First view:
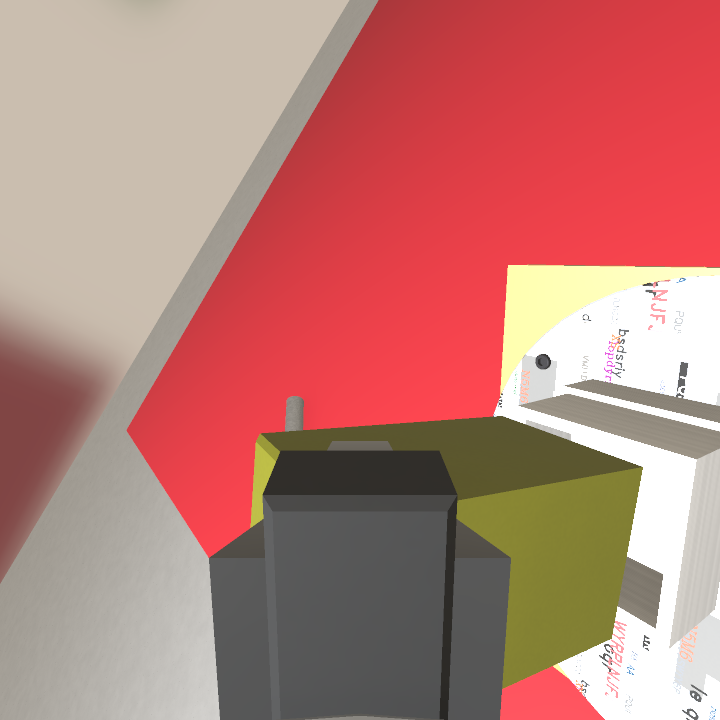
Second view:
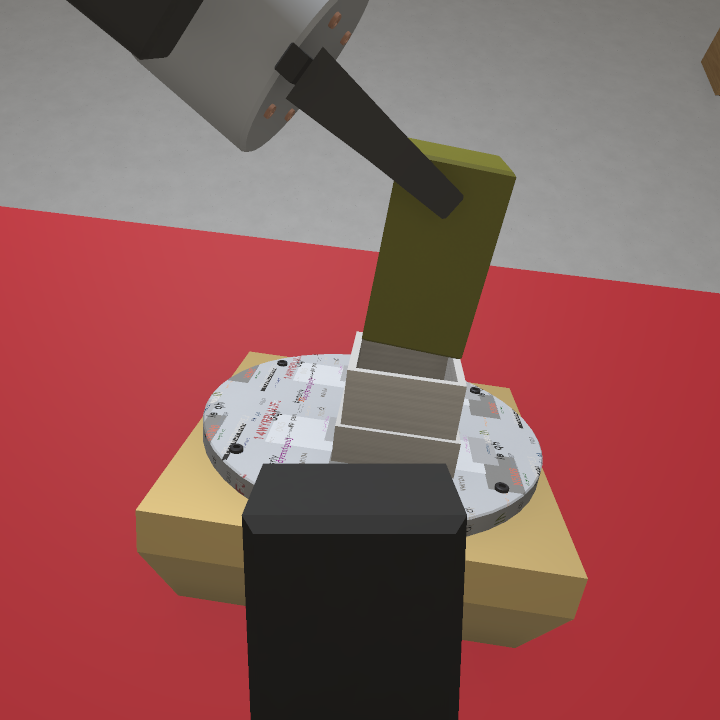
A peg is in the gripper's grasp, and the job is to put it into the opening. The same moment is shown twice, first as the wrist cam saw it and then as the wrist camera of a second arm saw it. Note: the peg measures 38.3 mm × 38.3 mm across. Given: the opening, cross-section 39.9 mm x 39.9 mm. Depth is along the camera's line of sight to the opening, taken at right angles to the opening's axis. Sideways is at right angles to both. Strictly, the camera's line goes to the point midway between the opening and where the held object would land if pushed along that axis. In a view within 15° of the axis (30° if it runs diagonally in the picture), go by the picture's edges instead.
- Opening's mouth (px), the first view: (584, 513)
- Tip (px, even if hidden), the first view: (554, 513)
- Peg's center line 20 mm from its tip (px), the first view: (493, 527)
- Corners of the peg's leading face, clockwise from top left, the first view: (508, 421), (639, 469), (610, 628), (490, 546)
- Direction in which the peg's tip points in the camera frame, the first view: [0.86, 0.00, 0.50]
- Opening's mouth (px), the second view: (406, 356)
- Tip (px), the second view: (411, 330)
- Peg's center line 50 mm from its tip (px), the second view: (441, 207)
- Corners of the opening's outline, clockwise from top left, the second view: (363, 334), (450, 346), (458, 382), (356, 367)
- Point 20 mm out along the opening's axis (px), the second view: (414, 311)
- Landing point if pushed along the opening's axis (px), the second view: (406, 360)
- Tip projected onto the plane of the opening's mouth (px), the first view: (586, 499)
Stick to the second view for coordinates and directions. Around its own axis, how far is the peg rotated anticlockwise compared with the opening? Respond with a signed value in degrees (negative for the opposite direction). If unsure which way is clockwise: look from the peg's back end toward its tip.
0
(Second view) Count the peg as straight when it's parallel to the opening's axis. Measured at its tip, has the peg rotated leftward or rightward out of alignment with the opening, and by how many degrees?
Leftward, 4°
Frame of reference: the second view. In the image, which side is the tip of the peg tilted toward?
Left
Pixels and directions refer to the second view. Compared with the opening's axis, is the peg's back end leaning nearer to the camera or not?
Yes
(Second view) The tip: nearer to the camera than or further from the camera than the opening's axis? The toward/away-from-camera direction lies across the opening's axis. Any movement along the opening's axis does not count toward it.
Nearer
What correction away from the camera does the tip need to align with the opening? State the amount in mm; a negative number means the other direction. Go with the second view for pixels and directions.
4
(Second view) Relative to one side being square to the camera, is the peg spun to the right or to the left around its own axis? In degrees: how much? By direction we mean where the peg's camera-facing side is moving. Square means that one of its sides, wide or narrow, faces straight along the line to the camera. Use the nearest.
Right, 5°
